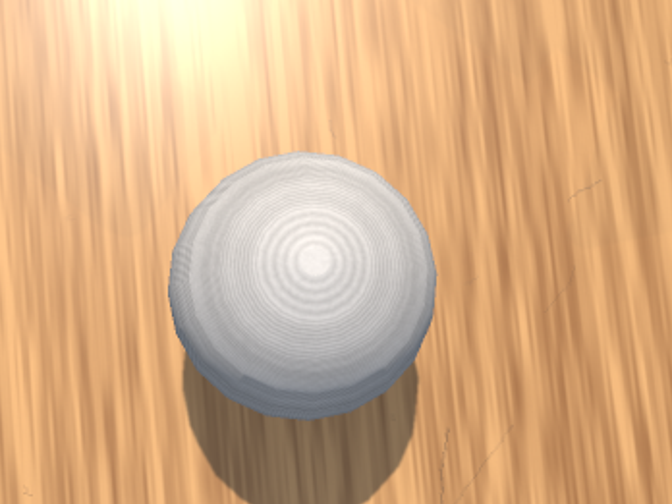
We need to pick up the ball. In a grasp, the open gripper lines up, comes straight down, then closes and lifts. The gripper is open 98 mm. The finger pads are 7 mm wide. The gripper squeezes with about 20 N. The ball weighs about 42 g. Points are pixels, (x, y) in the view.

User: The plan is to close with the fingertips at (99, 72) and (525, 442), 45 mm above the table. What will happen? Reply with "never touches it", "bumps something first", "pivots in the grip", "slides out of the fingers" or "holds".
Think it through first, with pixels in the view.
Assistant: Way in: clear.
The fingers overlap it by 7 mm from their tips.
They meet a corner or a slope.
That's too steep for friction to hold.
Answer: slides out of the fingers
